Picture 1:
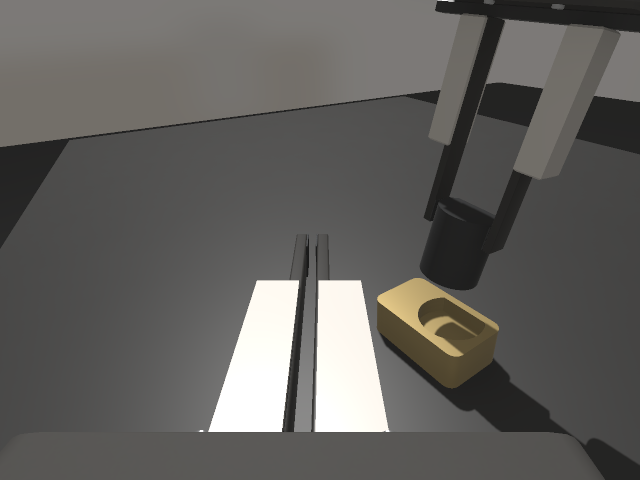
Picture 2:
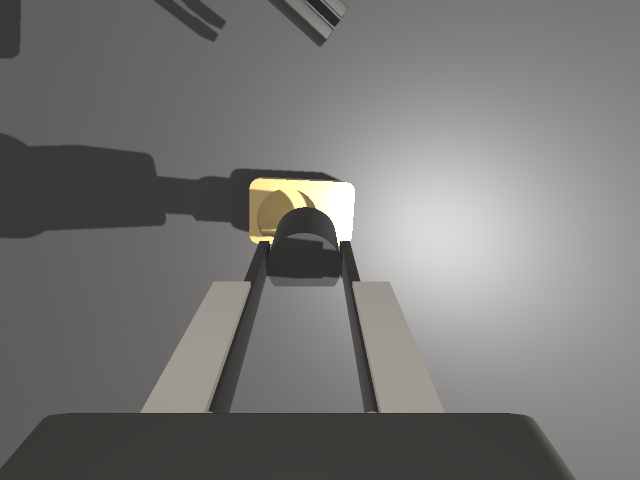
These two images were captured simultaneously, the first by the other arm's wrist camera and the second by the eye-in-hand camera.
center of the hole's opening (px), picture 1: (450, 317)
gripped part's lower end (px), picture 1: (448, 272)
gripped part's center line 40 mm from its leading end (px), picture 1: (466, 219)
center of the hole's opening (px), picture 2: (287, 218)
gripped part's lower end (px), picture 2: (305, 235)
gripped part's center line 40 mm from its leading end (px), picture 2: (304, 262)
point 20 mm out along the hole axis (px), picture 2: (288, 223)
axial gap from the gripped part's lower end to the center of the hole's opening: 28 mm
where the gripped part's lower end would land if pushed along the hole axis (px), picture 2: (302, 228)
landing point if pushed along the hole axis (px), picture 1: (444, 305)

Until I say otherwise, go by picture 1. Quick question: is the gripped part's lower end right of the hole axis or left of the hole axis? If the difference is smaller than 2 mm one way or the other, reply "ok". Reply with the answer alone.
left

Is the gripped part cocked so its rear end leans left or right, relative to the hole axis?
right

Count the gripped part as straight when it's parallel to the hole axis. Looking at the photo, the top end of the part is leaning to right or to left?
right

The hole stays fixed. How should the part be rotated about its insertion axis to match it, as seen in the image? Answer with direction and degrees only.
clockwise 3 degrees

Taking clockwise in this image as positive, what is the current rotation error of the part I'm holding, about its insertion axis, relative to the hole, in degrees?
-3°

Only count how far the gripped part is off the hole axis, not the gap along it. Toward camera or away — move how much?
12 mm toward the camera.

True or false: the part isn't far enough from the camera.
False

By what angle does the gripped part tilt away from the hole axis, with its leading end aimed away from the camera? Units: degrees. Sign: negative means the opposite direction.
-4

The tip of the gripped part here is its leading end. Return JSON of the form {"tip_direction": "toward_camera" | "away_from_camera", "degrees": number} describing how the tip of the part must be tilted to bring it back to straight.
{"tip_direction": "away_from_camera", "degrees": 4}

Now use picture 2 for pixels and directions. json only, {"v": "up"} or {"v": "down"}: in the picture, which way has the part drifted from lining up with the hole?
{"v": "down"}

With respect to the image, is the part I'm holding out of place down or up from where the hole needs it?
down
